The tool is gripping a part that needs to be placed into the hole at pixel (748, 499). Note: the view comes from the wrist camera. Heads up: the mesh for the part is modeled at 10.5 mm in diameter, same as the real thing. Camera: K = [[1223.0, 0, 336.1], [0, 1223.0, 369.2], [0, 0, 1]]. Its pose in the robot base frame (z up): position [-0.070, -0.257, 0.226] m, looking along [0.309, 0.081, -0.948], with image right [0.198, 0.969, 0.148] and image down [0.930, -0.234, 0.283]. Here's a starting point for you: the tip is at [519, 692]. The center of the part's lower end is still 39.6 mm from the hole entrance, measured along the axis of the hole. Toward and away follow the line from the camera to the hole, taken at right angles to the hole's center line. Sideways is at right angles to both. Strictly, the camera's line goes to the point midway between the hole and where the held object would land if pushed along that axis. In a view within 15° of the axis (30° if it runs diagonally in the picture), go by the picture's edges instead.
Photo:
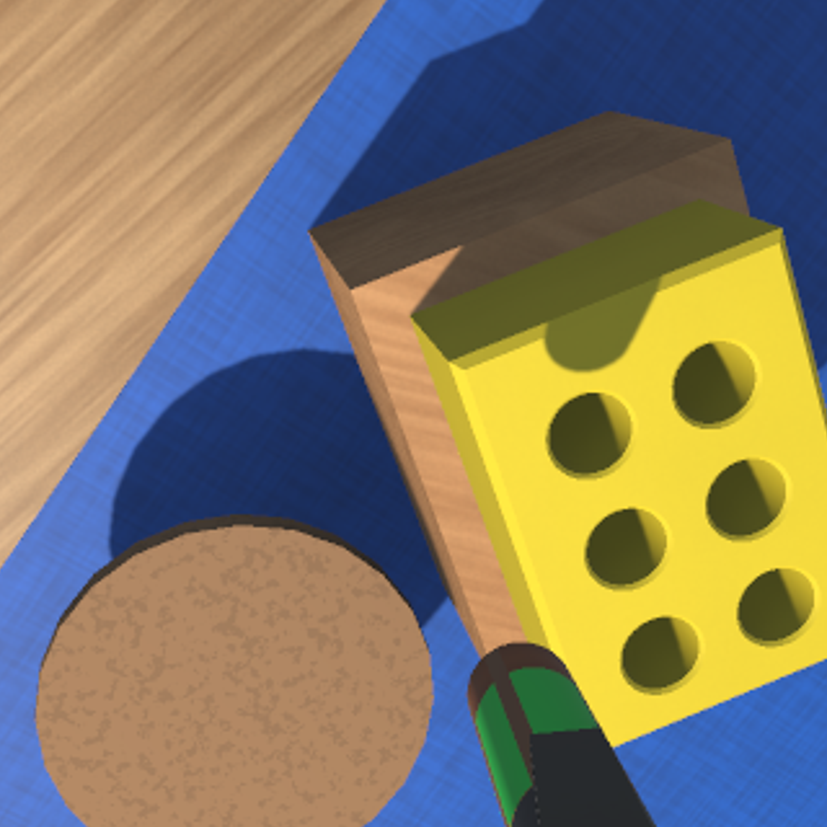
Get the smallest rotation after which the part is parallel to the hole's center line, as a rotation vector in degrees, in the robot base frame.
[-6, 12, 0]

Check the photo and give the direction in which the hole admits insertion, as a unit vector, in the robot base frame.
[0.00, 0.00, -1.00]

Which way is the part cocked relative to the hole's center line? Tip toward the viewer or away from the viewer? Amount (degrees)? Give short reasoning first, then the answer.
If it were straight, the part would be seen about 36° from end-on
It's seen about 23° from end-on
Its rear end leans 36 - 23 = 13° toward the viewer, so its tip points away from the viewer
=> Away, 13 degrees

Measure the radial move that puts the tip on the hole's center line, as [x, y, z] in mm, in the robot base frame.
[7.4, 42.8, 0.0]

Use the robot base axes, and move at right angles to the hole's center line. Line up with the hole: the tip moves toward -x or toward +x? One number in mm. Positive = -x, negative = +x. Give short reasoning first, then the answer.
Move to the right ≈ 33.8 mm, along [-0.49, 0.87, 0.00]
Move away from the viewer ≈ 27.3 mm, along [0.87, 0.49, 0.00]
x: 33.8 × -0.49 + 27.3 × 0.87 = 7.2 mm
=> -7.2

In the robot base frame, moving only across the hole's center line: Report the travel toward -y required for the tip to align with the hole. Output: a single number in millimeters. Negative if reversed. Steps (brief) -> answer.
Move to the right ≈ 33.8 mm, along [-0.49, 0.87, 0.00]
Move away from the viewer ≈ 27.3 mm, along [0.87, 0.49, 0.00]
y: 33.8 × 0.87 + 27.3 × 0.49 = 42.8 mm
=> -42.8

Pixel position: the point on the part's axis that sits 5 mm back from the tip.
[528, 712]

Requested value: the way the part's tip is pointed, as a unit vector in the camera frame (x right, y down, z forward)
[-0.01, -0.11, 0.99]

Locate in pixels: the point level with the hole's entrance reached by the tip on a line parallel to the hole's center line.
[430, 528]
